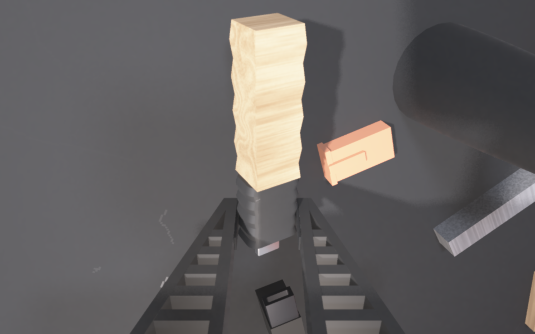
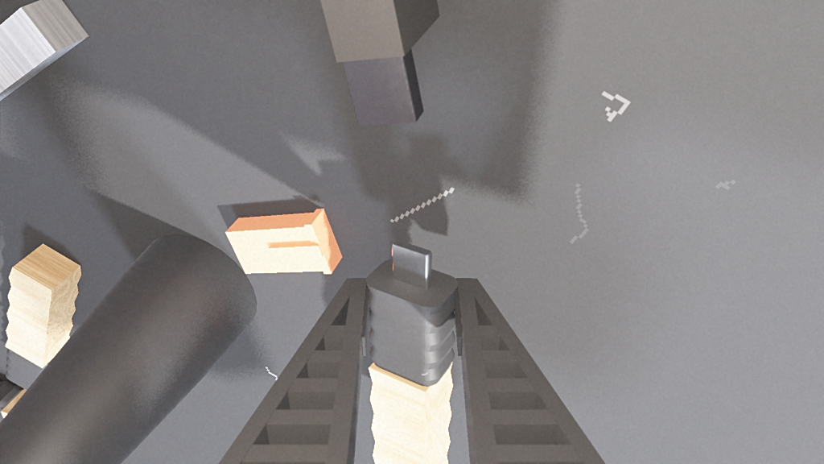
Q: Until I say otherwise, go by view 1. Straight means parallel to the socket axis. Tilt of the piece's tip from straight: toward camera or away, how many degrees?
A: Away, 2.2°

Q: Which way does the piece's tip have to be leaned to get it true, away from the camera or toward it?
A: Toward

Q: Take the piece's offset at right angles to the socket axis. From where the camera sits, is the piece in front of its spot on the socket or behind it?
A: in front

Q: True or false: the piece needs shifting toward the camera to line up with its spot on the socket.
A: False

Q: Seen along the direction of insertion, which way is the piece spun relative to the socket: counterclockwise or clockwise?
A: It's spun counterclockwise.

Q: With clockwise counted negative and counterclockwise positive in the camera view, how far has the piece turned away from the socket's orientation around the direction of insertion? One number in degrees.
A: +12.4°

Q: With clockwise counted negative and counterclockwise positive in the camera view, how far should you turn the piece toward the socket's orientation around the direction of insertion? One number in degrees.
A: -12.4°

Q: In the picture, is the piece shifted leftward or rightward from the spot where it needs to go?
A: It's shifted rightward.

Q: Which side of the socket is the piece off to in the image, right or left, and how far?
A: Right, 0.6 mm

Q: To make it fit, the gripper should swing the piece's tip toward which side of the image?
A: Right

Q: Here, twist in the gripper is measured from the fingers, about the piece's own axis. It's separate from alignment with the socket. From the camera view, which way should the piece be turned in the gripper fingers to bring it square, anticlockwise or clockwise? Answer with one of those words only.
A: clockwise

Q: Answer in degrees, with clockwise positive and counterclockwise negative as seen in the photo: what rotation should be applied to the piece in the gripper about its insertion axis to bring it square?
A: +30.4°

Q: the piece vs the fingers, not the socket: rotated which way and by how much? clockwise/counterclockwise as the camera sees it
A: counterclockwise, 30.4°
